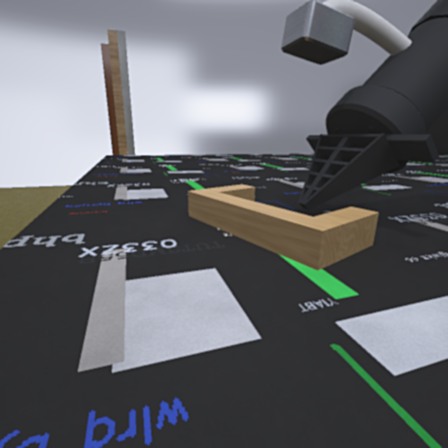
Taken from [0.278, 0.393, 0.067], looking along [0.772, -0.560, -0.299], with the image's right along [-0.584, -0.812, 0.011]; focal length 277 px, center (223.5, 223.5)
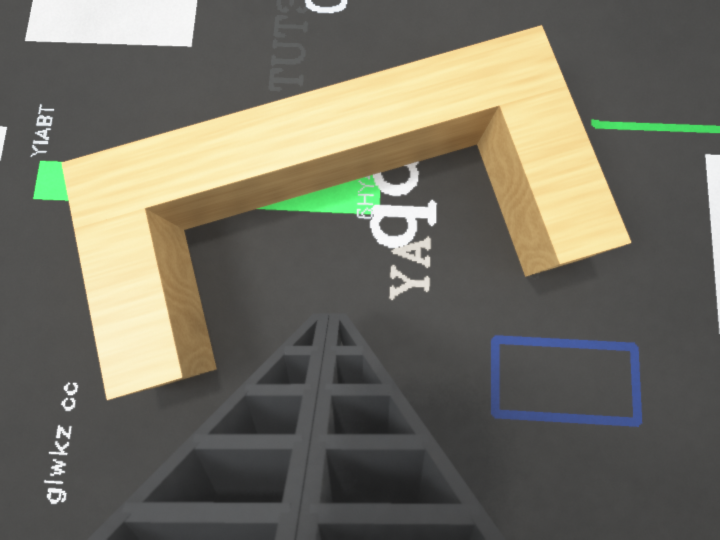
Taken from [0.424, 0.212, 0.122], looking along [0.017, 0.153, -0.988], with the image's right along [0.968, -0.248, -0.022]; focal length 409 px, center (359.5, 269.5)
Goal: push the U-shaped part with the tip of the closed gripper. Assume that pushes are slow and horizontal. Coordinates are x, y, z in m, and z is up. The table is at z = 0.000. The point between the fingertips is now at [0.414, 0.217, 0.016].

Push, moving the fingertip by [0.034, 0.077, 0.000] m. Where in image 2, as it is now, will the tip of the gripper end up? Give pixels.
[380, 30]

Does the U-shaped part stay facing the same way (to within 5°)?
No
